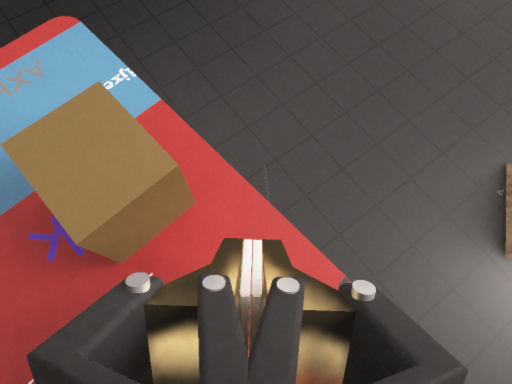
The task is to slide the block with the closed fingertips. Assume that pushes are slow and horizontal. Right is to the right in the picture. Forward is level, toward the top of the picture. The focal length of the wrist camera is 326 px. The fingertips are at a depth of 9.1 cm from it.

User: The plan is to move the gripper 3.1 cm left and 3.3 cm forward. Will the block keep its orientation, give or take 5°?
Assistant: No.

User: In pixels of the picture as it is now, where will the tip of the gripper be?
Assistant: (153, 166)

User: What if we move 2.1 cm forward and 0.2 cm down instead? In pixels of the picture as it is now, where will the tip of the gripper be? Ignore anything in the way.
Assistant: (251, 203)
